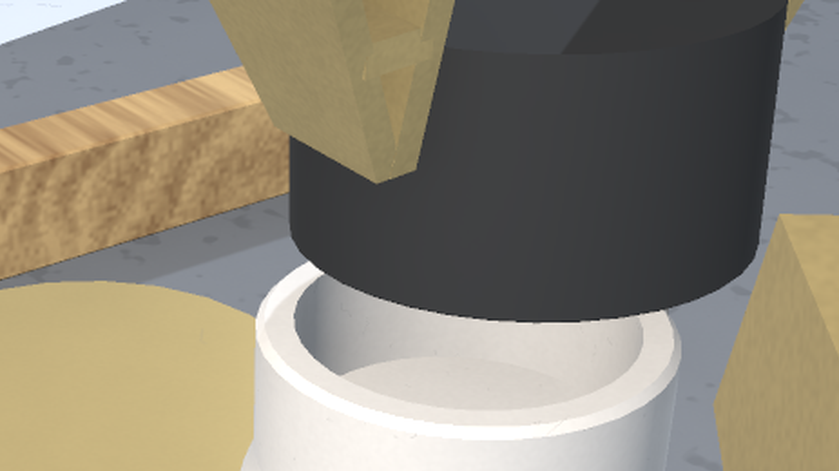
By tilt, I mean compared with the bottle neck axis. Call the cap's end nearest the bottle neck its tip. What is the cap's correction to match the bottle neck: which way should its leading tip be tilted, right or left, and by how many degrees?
Left, 2 degrees

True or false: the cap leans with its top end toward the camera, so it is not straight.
False

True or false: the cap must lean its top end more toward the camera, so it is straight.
True

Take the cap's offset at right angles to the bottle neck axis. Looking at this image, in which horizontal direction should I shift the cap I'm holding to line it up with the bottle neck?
To the left.

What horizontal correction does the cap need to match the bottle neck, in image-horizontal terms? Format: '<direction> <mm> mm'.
left 5.1 mm

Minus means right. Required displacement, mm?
5.1 mm

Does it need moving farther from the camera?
No.
